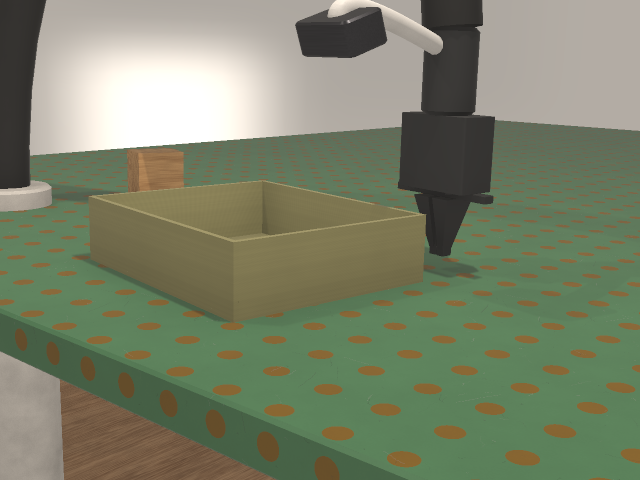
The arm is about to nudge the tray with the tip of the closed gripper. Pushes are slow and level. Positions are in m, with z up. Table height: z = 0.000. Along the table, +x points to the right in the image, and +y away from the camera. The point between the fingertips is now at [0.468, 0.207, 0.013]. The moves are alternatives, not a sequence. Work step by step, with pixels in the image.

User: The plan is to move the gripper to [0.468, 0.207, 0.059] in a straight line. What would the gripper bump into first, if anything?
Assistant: Path of the gripper's tip: [439, 254] to [443, 195]
Height above the table: 0.013 m to 0.059 m
Nothing is in the way.
Answer: Nothing

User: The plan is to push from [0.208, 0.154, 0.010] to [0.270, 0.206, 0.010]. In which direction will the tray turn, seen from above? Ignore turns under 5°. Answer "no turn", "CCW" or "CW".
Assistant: Center of mass: [251, 249]
Path: [93, 266] to [189, 252]
Looking along the push, its line passes 0.043 m left of the center of mass.
Pushing on the left turns it clockwise.
Answer: CW

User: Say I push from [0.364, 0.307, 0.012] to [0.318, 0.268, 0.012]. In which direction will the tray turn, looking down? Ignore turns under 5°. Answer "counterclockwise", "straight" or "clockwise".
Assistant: Center of mass: [251, 249]
Path: [309, 226] to [255, 234]
Looking along the push, its line passes 0.060 m right of the center of mass.
Pushing on the right turns it counterclockwise.
Answer: counterclockwise

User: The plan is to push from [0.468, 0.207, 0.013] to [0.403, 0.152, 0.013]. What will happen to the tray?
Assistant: Center of mass: [251, 249]
Path: [439, 254] to [360, 269]
Looking along the push, its line passes 0.083 m left of the center of mass.
Pushing on the left turns it clockwise.
Answer: It slides, and turns clockwise by about 20° (seen from above).

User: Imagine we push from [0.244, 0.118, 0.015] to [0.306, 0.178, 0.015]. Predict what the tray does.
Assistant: Center of mass: [251, 249]
Path: [130, 273] to [230, 255]
The line of the push goes through the center of mass.
That leaves almost no lever to turn it.
Answer: It slides along with almost no turn.

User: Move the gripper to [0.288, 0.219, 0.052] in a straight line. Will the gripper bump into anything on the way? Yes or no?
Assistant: Path of the gripper's tip: [439, 254] to [213, 196]
Height above the table: 0.013 m to 0.052 m
After 0.039 m, a finger hits the tray at [382, 205].
Answer: Yes

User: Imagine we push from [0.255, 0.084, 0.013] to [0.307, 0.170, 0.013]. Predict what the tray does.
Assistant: Center of mass: [251, 249]
Path: [136, 290] to [231, 260]
The line of the push goes through the center of mass.
That leaves almost no lever to turn it.
Answer: It slides along with almost no turn.

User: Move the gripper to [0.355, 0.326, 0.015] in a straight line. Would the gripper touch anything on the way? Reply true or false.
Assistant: Path of the gripper's tip: [439, 254] to [300, 219]
Height above the table: 0.013 m to 0.015 m
Nothing is in the way.
Answer: false
